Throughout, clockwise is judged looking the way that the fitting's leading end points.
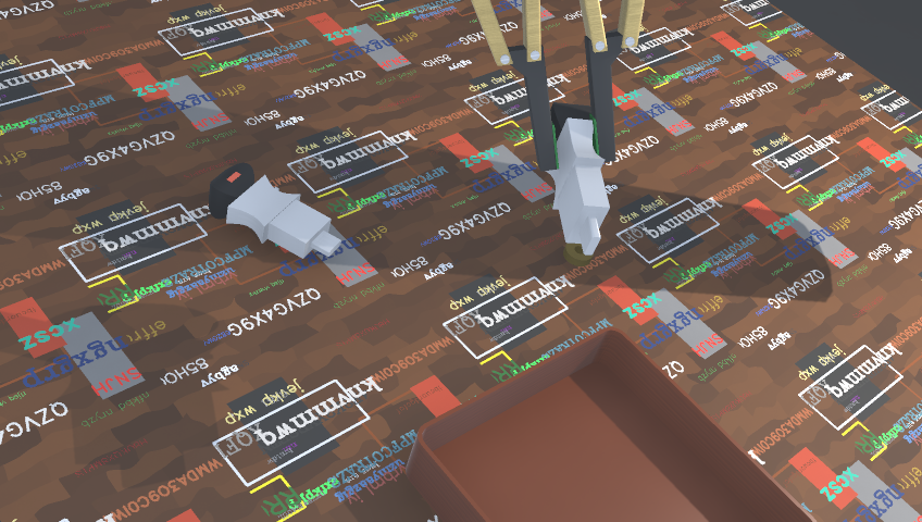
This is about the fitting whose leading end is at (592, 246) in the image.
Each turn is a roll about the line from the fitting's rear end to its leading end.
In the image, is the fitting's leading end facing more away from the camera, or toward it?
toward

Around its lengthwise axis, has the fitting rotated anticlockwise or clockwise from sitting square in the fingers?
anticlockwise

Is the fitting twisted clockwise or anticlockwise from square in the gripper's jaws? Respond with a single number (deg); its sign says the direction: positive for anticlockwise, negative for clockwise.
+19
